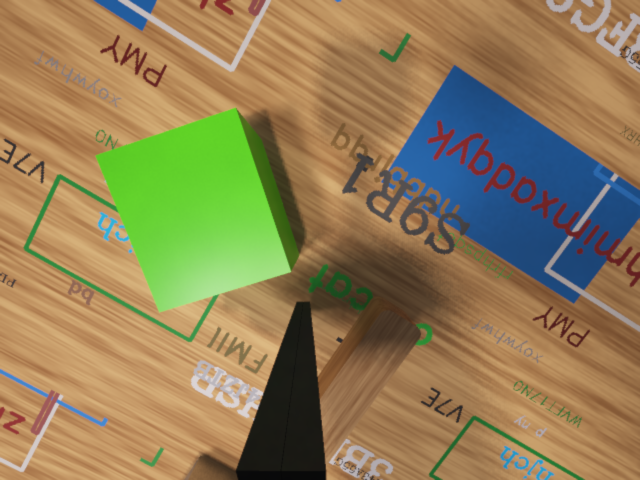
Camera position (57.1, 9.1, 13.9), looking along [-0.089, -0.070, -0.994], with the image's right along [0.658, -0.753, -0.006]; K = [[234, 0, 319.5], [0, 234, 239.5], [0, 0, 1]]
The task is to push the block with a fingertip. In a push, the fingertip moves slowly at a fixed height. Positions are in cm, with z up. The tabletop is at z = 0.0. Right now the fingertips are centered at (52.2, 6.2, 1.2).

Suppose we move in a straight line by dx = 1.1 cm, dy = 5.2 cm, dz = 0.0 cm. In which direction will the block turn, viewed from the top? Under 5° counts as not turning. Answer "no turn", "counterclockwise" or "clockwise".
no turn

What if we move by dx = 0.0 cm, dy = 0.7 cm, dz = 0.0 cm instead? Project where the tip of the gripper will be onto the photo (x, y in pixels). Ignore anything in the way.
(295, 305)

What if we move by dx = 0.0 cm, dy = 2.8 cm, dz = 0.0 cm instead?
(265, 280)

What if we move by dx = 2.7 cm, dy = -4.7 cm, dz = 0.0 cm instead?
(396, 330)
